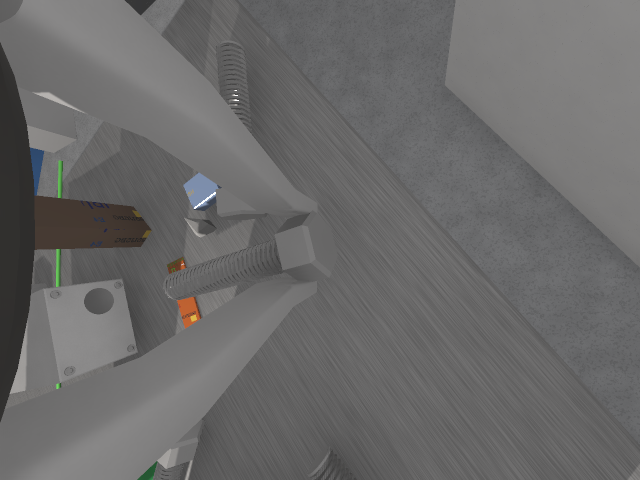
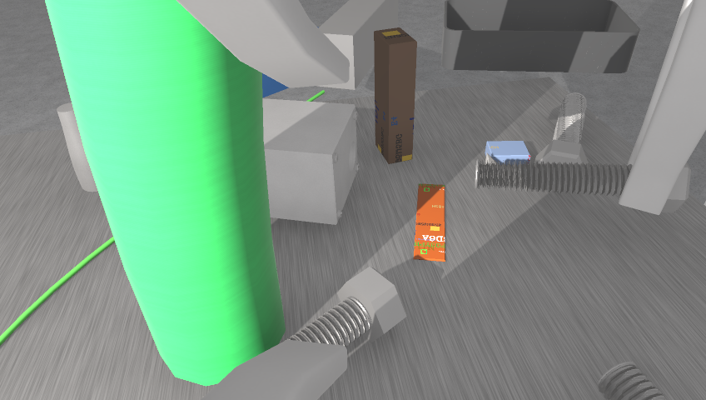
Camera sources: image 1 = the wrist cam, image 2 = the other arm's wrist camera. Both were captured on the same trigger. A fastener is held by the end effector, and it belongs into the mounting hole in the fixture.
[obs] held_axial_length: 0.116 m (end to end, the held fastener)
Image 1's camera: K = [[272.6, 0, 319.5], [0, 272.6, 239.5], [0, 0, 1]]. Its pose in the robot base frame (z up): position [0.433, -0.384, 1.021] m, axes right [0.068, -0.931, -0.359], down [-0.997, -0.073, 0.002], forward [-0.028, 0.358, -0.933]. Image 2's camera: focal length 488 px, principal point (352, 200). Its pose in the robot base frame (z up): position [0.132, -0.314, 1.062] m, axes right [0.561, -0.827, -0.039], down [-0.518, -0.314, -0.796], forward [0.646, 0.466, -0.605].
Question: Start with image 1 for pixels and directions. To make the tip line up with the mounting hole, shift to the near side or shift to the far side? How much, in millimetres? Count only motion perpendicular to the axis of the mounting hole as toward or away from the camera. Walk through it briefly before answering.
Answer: Image 1: tip at (176, 286), mounting hole at (99, 300)
Image 2: tip at (475, 173), mounting hole at (352, 156)
Let g be the gap along the axis, d the offset away from image 1's camera, and s the offset downward in image 1
s ≈ 8.7 mm
In image 1 it looks 40.4 mm out along the axis: 0.5 g + 0.86 d - 0.03 s = 40.4
In image 2 it looks 80.9 mm out along the axis: 0.98 g + 0.14 d - 0.15 s = 80.9
Solving: g = 84.1 mm, d = -1.6 mm
Answer: 1.6 mm to the far side
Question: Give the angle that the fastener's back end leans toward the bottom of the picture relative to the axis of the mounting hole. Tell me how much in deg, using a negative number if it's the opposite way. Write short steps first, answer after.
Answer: Tip at (176, 286)
50 mm back along its center line: (229, 270)
If it were straight, that would be at (232, 267)
The difference has a component of 2.0 px toward the bottom of the picture
At about 1.61 px/mm, that's 2.0 / 1.61 = 1.2 mm
Its back end leans asin(1.2 / 50) = 1° that way, so its tip points toward the top of the picture
Answer: 1
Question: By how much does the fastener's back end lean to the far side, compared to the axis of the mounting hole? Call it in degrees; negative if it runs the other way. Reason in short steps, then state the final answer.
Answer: If it were straight, the fastener would be seen about 41° from end-on
It's seen about 36° from end-on
Its back end leans 41 - 36 = 5° to the near side, so its tip points to the far side
Answer: -5
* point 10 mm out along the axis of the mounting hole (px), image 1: (107, 298)
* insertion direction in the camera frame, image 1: [-0.89, 0.30, 0.34]
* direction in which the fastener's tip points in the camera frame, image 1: [-0.87, 0.26, 0.42]
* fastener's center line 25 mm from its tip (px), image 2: (516, 175)
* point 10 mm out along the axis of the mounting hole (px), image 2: (366, 157)
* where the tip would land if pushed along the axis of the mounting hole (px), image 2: (349, 162)
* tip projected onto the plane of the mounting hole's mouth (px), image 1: (101, 312)
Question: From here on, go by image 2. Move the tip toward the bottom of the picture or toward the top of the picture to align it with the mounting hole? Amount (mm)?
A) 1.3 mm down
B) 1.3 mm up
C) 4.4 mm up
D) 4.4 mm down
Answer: C
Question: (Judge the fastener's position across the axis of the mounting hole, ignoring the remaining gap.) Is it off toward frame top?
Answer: No
